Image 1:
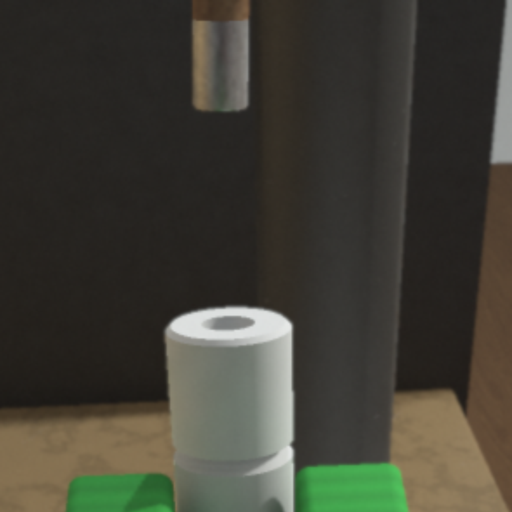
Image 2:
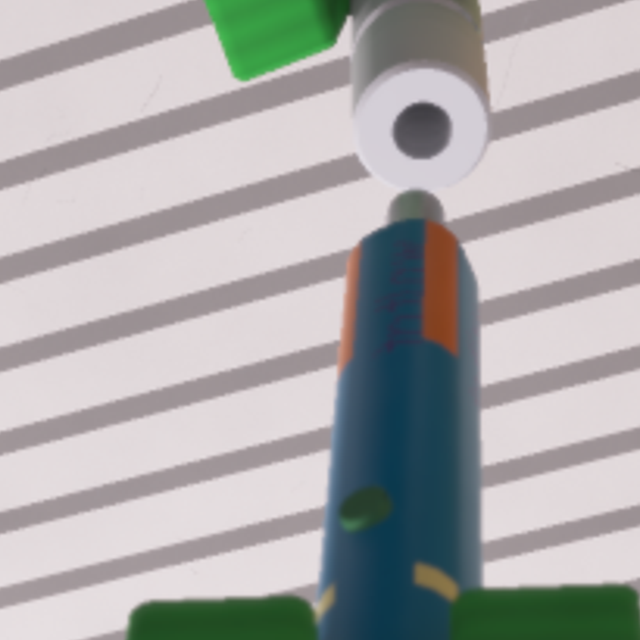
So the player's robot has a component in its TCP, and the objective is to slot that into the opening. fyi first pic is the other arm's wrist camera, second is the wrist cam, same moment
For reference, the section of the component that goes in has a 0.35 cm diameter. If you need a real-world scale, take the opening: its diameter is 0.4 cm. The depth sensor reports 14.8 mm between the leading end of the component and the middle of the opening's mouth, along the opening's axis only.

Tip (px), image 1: (220, 107)
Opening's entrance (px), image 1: (228, 323)
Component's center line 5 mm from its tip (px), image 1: (220, 22)
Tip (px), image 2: (415, 214)
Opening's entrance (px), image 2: (422, 131)
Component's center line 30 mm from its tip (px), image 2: (404, 511)
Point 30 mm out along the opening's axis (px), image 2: (438, 388)
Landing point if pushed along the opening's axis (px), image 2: (409, 98)
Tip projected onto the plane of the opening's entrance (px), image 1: (229, 332)
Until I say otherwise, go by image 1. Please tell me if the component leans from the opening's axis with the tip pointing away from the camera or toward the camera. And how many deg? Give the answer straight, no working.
Away, 1 deg
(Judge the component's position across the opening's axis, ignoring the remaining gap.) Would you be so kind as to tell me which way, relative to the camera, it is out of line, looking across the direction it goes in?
Toward the camera
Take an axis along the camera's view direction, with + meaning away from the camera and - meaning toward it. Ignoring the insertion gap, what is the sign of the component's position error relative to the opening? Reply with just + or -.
-
